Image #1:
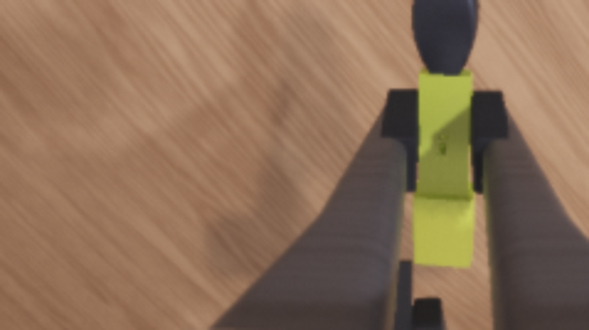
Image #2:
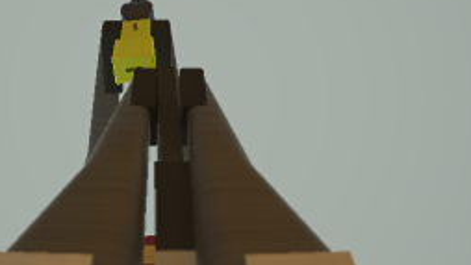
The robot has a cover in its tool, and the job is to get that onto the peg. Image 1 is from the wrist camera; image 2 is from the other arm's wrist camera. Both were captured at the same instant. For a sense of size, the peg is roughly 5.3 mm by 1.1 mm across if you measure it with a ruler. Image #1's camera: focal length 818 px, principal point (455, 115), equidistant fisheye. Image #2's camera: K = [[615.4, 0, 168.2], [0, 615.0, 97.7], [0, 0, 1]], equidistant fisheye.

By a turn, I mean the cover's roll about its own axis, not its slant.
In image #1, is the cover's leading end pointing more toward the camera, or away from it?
Away
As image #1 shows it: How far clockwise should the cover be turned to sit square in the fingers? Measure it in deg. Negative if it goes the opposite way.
-6
